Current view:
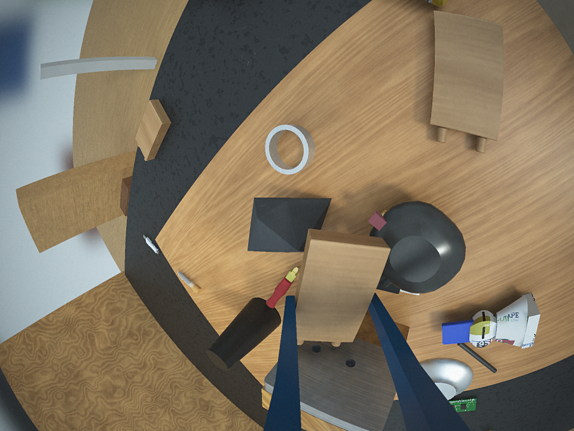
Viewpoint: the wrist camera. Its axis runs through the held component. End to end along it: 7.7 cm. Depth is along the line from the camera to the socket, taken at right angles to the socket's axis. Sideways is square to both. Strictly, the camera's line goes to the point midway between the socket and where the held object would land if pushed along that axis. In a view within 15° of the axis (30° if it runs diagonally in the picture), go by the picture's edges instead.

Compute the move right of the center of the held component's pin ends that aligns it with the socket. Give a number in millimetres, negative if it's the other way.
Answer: 12.7
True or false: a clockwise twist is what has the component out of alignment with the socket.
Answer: False
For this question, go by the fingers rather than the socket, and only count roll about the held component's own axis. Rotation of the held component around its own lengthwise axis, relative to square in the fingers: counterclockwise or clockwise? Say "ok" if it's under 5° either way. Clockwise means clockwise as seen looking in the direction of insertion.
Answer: ok
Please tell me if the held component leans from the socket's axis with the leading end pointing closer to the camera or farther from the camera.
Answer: closer
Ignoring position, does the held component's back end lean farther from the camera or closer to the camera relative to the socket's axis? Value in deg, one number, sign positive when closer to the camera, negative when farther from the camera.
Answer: -6.6
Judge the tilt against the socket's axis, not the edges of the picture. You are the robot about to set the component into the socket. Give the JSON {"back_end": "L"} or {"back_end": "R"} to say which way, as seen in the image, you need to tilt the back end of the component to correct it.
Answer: {"back_end": "L"}
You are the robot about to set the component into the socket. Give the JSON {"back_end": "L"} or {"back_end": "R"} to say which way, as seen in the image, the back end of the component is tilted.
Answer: {"back_end": "R"}
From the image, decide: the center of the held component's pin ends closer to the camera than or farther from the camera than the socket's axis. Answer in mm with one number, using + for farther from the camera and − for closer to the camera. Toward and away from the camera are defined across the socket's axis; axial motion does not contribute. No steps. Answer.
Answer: 3.7
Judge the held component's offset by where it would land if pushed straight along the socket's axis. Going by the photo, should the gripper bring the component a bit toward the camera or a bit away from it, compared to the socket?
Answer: A bit toward the camera, 3.7 mm.
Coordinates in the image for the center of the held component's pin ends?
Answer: (317, 343)
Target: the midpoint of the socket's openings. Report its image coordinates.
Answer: (333, 355)
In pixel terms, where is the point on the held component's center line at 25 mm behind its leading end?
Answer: (326, 316)
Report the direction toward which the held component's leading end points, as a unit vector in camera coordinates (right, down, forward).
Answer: [-0.14, 0.93, 0.35]
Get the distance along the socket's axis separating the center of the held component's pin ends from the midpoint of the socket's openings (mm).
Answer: 4.2
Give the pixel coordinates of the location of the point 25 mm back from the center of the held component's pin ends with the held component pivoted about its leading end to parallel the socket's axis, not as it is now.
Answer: (323, 319)
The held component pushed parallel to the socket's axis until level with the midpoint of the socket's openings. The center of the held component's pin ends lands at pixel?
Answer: (316, 346)
